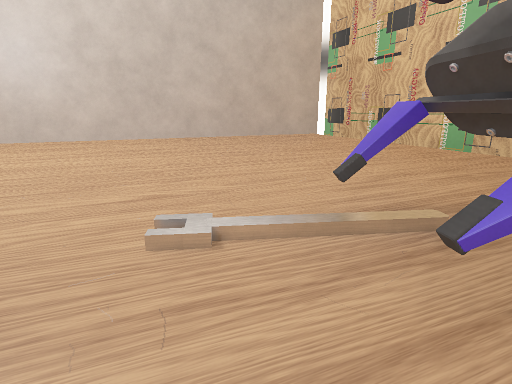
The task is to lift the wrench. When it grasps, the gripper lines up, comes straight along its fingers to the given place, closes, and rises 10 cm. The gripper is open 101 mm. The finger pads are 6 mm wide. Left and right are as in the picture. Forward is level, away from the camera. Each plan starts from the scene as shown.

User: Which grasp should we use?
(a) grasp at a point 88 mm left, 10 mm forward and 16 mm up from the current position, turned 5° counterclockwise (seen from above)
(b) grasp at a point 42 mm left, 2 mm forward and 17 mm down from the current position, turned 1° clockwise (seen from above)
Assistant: (b)

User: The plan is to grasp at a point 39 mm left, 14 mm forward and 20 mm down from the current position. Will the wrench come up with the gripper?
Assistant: Yes.

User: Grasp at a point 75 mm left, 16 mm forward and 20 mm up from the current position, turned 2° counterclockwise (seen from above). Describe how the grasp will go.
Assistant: The fingers miss it, and close on air.

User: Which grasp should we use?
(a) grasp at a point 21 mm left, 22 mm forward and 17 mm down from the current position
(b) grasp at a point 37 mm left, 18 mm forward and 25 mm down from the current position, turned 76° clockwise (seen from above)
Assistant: (a)

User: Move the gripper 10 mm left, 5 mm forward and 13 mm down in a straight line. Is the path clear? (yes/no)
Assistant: yes

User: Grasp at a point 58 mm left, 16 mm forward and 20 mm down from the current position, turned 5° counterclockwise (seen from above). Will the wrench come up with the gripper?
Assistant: Yes.
